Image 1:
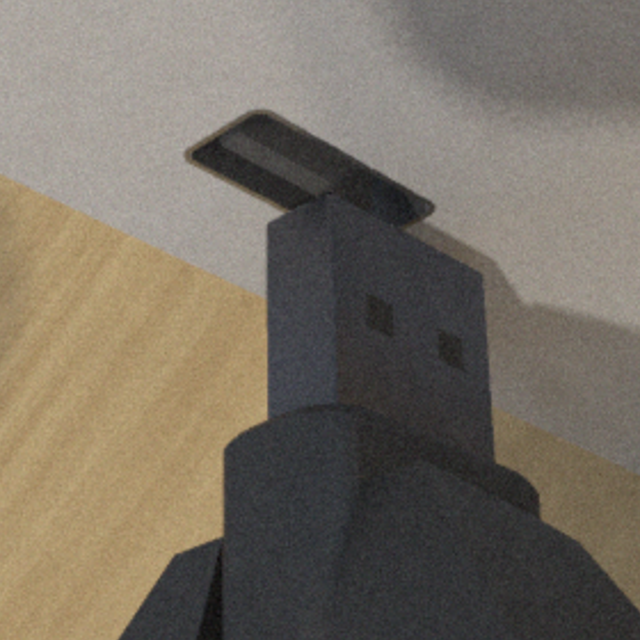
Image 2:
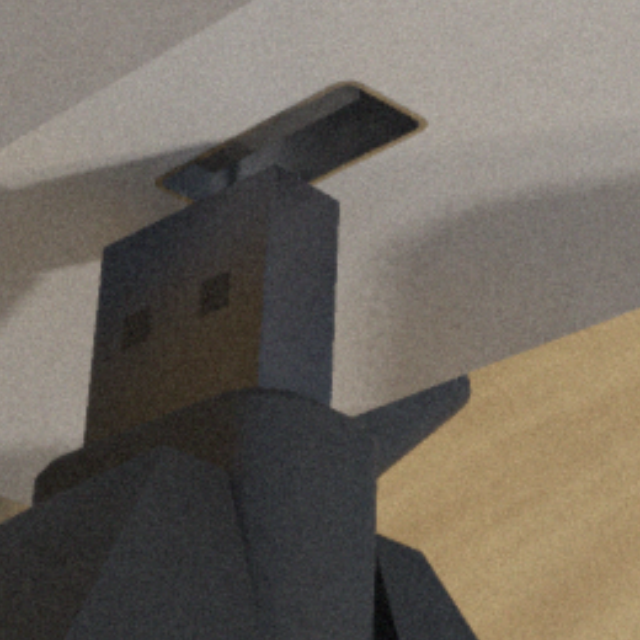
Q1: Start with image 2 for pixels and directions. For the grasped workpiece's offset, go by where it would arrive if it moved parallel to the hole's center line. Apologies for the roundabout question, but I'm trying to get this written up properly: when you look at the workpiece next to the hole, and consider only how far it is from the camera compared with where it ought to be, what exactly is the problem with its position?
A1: It's too far from the camera
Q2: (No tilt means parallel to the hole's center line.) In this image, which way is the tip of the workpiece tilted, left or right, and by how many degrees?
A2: Right, 3 degrees
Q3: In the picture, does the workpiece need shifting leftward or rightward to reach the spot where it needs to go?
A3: It needs shifting rightward.
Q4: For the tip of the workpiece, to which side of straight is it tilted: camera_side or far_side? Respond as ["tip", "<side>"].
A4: ["tip", "far_side"]
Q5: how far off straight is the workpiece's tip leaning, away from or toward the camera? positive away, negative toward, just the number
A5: +2°
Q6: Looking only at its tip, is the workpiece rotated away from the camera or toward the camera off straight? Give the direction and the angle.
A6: Away from the camera, 2°
